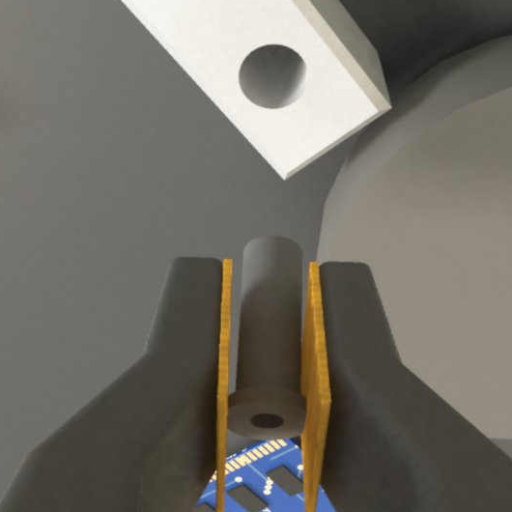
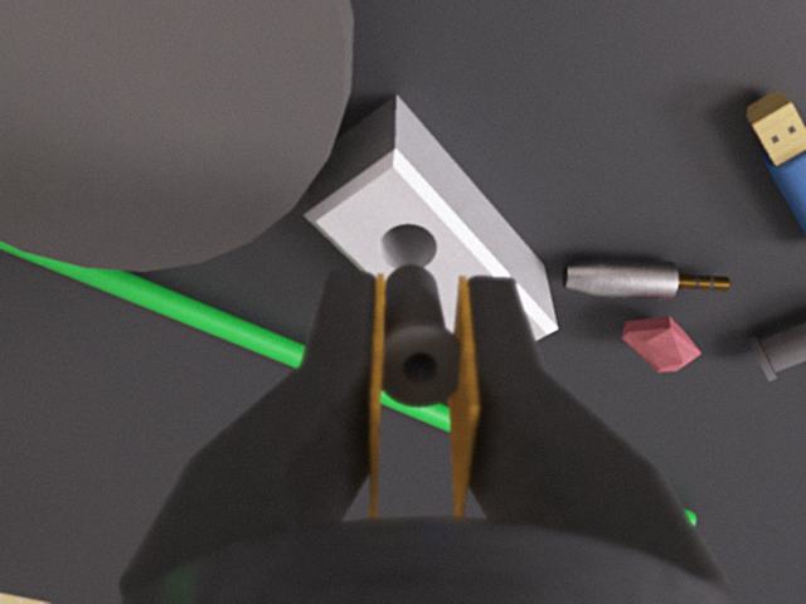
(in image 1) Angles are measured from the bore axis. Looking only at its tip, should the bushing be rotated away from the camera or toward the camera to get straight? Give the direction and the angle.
Away from the camera, 16°
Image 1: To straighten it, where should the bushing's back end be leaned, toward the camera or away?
It should be leaned toward the camera.
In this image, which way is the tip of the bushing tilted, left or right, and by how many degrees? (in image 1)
Right, 3 degrees
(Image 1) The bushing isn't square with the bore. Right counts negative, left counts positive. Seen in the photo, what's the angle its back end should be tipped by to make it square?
-3°
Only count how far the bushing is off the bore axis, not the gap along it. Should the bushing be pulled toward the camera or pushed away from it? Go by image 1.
pulled
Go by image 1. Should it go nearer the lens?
Yes
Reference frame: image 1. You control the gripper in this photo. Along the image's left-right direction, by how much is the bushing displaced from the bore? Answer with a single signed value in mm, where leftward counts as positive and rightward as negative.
+0.9 mm
